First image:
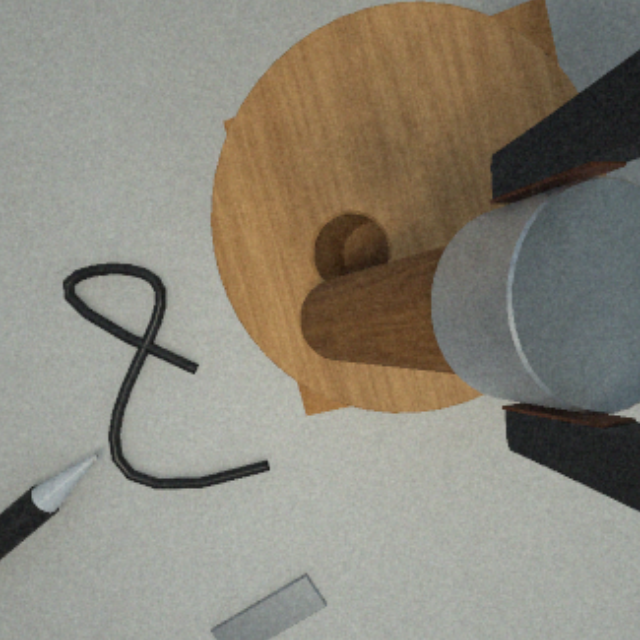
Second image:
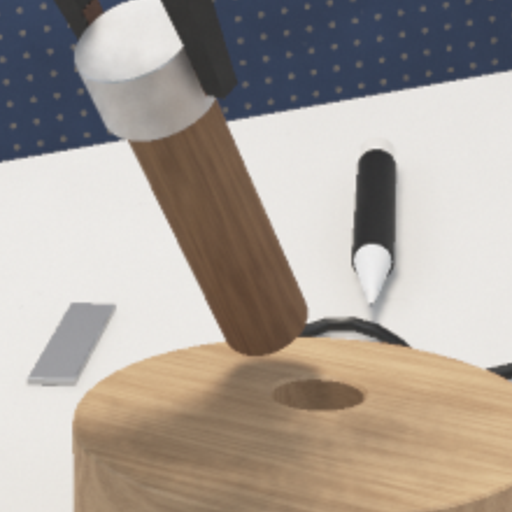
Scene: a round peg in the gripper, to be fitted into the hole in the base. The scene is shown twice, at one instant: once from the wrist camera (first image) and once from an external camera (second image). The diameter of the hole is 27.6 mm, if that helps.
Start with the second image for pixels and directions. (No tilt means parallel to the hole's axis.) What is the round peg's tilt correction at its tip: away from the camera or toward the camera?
The tip needs 30° toward the camera.

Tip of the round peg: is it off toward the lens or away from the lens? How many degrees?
Away from the lens, 30°

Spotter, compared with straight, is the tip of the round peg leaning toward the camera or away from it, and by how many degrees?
Away from the camera, 30°

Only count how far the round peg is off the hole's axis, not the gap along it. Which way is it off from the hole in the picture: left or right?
Left

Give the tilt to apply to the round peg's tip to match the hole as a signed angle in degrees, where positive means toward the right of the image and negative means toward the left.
-17°

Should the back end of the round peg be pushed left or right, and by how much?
Right, 17°

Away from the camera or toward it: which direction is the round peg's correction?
Toward the camera.

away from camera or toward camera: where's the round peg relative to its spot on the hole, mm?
away from camera, 15.0 mm
